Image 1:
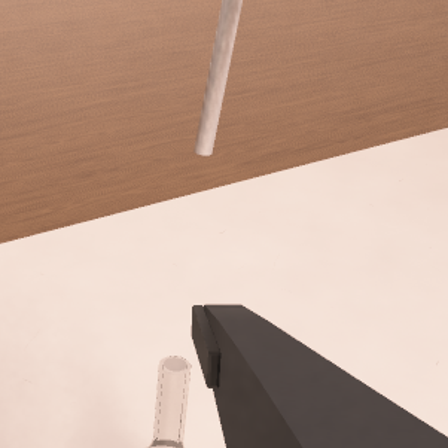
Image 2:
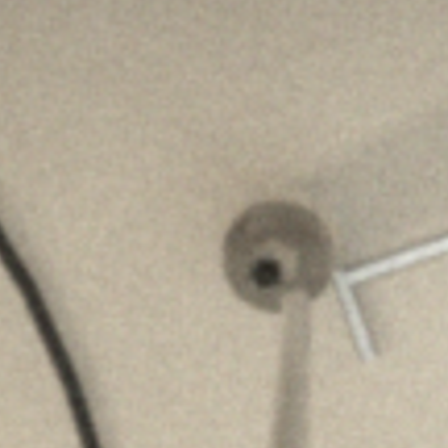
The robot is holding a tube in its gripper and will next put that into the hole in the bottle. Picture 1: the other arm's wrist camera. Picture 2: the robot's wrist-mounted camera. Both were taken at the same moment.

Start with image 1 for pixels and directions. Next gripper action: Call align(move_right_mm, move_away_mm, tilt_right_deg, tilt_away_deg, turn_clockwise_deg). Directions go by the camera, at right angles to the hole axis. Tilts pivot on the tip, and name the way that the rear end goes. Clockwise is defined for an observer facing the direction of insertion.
align(-2.2, -9.7, -5, -1, 0)
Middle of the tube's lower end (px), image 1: (202, 152)
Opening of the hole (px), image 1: (175, 364)
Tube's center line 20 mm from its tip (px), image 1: (216, 80)
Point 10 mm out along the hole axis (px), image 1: (177, 337)
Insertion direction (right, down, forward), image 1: [-0.02, 0.83, 0.55]
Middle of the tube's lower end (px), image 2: (296, 304)
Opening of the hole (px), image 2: (265, 272)
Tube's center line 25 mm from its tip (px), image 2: (295, 333)
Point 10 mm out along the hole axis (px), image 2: (262, 276)
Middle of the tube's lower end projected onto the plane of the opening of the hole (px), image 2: (309, 272)
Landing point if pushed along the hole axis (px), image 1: (183, 347)
